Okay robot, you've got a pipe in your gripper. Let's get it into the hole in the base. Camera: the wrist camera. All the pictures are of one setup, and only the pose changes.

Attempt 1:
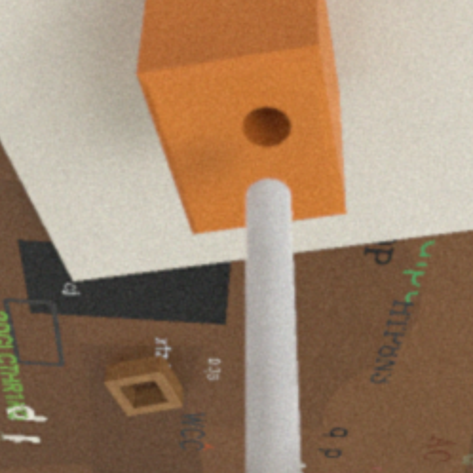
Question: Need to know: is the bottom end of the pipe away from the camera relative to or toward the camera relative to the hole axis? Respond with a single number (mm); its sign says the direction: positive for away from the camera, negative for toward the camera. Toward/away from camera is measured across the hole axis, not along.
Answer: 2.3

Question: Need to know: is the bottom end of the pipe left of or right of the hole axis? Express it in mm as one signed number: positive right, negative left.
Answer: 0.4

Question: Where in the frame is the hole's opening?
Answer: (266, 127)

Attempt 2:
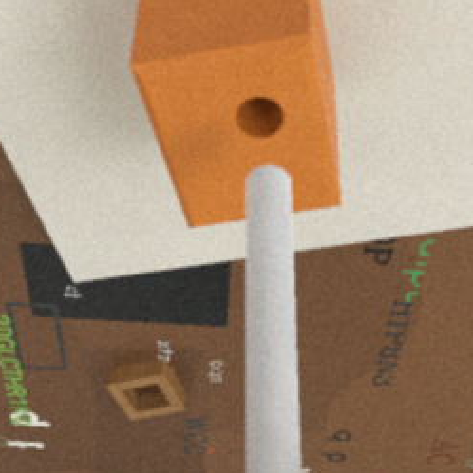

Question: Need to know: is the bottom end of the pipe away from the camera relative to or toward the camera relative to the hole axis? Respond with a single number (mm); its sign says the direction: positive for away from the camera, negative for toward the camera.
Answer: -0.2

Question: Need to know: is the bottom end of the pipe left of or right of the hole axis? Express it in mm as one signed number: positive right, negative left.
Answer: 1.5

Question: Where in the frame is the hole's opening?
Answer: (259, 117)

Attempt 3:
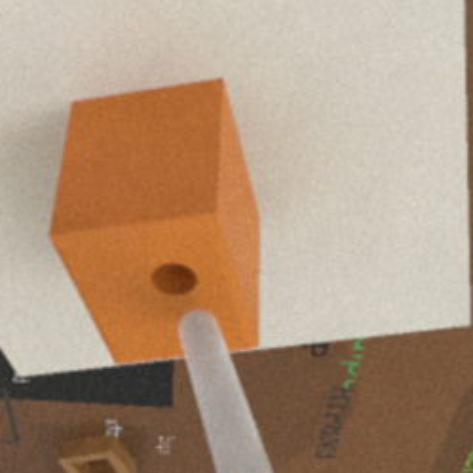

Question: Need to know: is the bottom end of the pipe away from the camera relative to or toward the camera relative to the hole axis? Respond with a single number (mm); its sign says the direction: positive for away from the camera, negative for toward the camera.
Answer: 4.9

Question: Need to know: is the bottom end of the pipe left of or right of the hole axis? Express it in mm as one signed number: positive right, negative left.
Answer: 4.9

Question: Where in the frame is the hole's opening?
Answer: (174, 279)

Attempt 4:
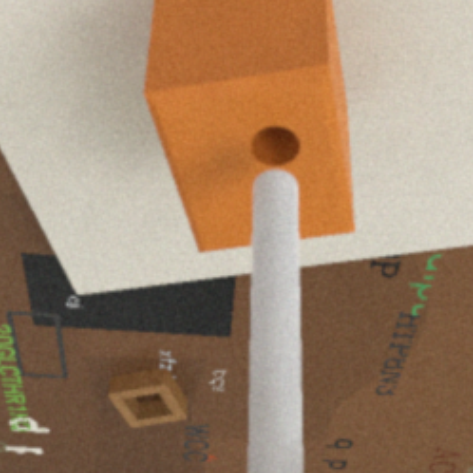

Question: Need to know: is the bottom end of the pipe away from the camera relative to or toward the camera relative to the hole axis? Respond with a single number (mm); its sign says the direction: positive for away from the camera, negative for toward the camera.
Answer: 0.0

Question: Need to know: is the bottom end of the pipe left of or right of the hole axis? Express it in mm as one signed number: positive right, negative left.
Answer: 0.0

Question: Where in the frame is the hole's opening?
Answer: (275, 146)

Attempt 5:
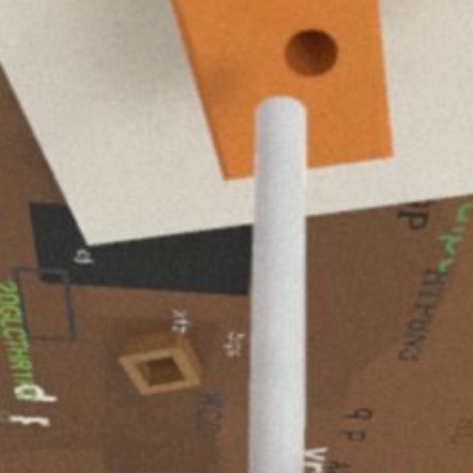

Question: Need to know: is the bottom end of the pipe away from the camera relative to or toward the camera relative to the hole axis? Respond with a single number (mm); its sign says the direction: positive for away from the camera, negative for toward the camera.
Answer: 0.3

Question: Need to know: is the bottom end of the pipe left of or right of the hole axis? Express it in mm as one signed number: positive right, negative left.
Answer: -4.8

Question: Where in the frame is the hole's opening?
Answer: (311, 53)

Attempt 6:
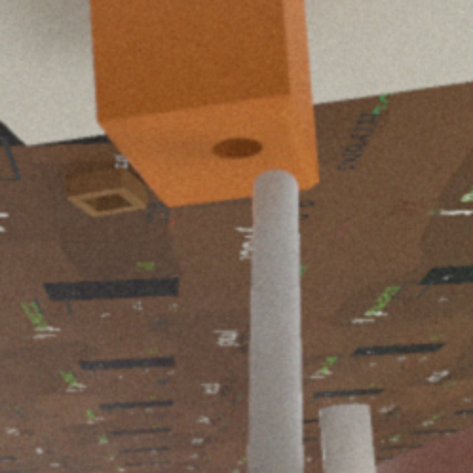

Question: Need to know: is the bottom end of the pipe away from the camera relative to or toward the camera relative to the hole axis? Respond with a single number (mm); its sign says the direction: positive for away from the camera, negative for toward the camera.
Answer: 0.0

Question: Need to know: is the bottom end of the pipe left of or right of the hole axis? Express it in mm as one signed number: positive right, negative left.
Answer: 5.8

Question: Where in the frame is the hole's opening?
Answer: (236, 148)

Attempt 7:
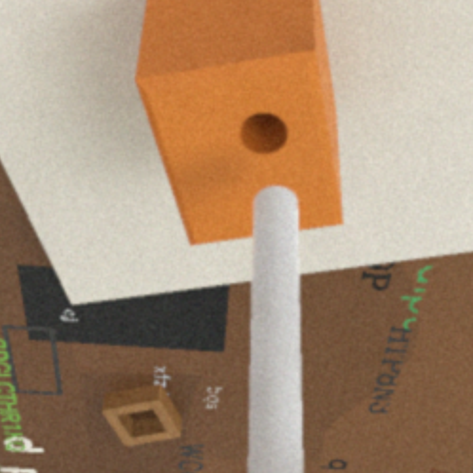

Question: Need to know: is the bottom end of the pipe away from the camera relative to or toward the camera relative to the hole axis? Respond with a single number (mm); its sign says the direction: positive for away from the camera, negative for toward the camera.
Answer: 3.2

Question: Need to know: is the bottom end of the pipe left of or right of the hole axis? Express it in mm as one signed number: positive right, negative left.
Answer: 2.1

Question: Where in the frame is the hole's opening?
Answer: (263, 133)

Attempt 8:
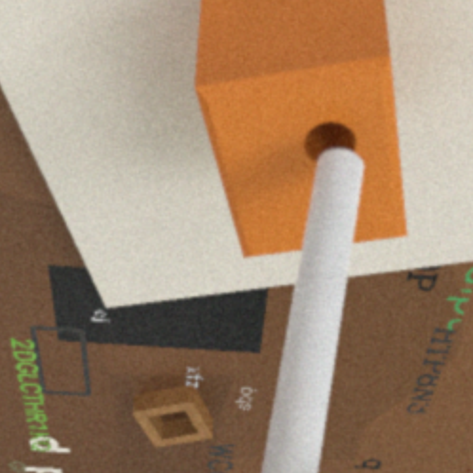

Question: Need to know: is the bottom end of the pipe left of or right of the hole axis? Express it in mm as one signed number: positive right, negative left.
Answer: 1.5

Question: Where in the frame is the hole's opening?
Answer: (330, 143)
